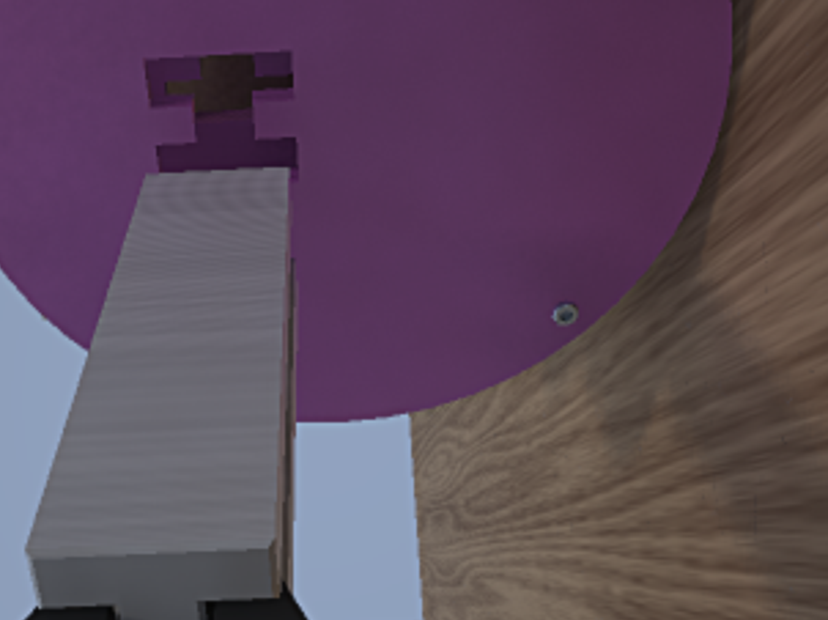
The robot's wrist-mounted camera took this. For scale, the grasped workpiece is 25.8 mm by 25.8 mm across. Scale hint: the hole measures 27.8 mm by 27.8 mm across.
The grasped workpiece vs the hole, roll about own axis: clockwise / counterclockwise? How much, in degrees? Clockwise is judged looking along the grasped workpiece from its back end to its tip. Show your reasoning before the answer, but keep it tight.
Across its tip, its midline runs from (159, 238) to (289, 231)
Matched to the hole, that would run from (159, 238) to (289, 232)
So it's rolled about 0°
Answer: 0°
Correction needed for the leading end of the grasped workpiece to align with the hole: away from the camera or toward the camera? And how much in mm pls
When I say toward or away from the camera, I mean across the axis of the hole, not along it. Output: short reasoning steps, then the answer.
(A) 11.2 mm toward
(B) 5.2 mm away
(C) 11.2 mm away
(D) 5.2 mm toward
Tip at (224, 235), hole at (224, 122)
Gap along the axis ≈ 22.6 mm
Pushed straight in, it lands at (226, 174)
Its miss has a component of 51.4 px away from the camera
Scale that way ≈ 4.57 px/mm
Offset = 51.4 / 4.57 = 11.2 mm
Answer: A
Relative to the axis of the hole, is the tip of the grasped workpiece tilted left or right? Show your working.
Tip at (224, 235)
50 mm back along its center line: (204, 370)
If it were straight, that would be at (218, 409)
The difference has a component of 15.2 px left
At about 6.61 px/mm, that's 15.2 / 6.61 = 2.3 mm
Its back end leans asin(2.3 / 50) = 3° that way, so its tip points right
Answer: Right
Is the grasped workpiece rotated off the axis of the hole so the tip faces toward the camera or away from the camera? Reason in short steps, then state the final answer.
If it were straight, the grasped workpiece would be seen about 32° from end-on
It's seen about 24° from end-on
Its back end leans 32 - 24 = 8° toward the camera, so its tip points away from the camera
Answer: Away
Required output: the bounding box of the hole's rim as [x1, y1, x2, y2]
[146, 51, 297, 189]
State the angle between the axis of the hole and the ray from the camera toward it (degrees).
27°
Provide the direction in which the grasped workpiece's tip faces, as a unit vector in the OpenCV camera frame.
[-0.01, -0.52, 0.85]
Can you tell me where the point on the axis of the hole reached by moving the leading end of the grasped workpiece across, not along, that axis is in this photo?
(221, 181)
